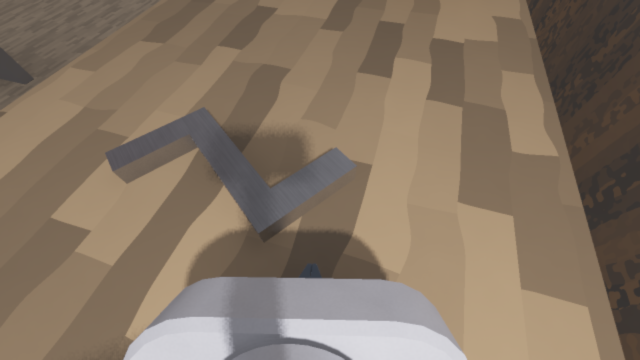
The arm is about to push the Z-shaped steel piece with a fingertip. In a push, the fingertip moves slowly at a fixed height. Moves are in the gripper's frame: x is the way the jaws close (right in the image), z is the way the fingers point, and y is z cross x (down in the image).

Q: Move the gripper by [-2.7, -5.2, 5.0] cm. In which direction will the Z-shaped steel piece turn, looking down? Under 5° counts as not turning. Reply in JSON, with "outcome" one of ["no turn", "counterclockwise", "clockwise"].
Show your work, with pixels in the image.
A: The push goes from [312, 266] to [281, 172].
In the image, it goes mostly up.
The center of mass is at [230, 165].
The push's line passes right of the center of mass.
Pushing up, right of the center of mass, turns it counterclockwise.
Answer: {"outcome": "counterclockwise"}

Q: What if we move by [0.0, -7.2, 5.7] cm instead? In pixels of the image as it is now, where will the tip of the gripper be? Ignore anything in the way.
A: [316, 145]
